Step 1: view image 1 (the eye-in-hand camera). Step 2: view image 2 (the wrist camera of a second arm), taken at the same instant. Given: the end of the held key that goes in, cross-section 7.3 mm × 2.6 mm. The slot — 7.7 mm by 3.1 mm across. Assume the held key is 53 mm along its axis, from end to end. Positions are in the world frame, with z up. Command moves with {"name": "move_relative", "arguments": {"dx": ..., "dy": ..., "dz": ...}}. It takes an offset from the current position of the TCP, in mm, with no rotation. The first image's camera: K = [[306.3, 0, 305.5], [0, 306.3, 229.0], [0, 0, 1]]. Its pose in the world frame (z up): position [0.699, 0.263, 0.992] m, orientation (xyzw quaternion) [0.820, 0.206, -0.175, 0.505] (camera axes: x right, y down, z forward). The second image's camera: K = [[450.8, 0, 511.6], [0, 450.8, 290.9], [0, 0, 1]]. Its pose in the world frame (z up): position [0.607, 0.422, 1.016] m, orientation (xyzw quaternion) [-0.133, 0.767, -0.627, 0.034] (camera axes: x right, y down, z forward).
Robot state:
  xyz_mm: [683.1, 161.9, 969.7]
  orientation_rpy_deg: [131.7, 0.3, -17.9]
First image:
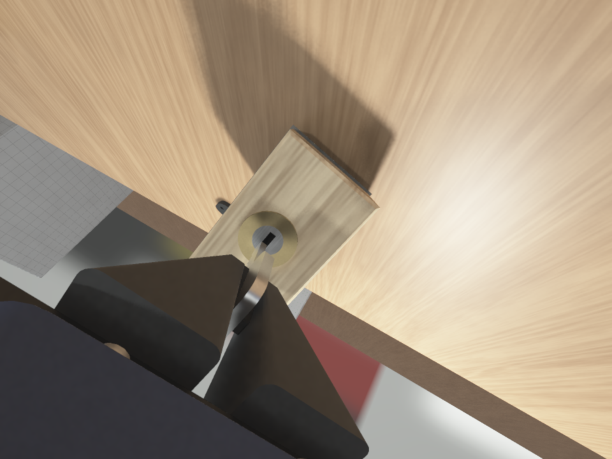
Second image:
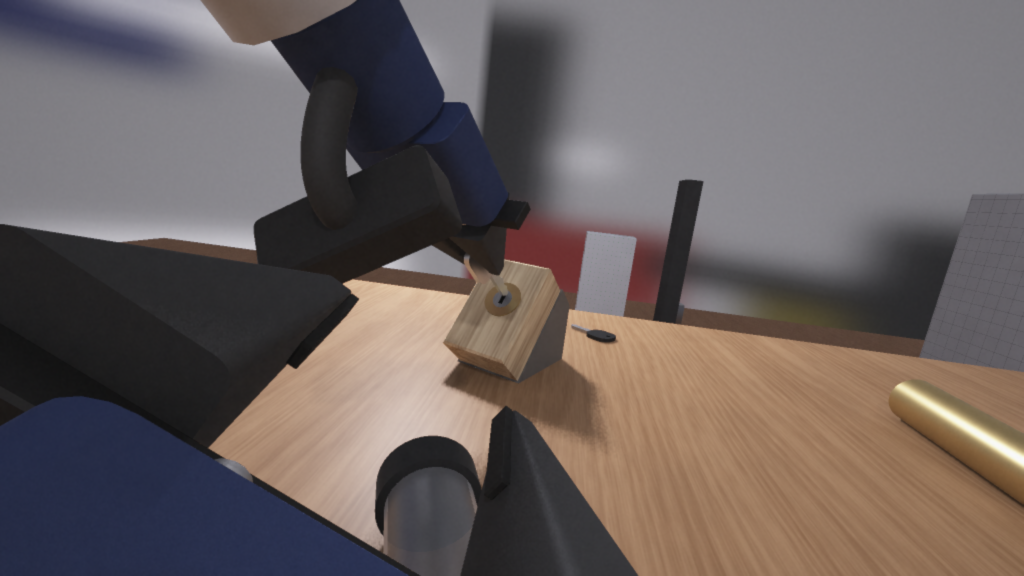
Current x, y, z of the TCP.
[683.1, 161.9, 969.7]
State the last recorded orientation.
[131.7, 0.3, -17.9]
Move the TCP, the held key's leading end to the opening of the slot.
{"name": "move_relative", "arguments": {"dx": 1.4, "dy": 2.3, "dz": -3.4}}
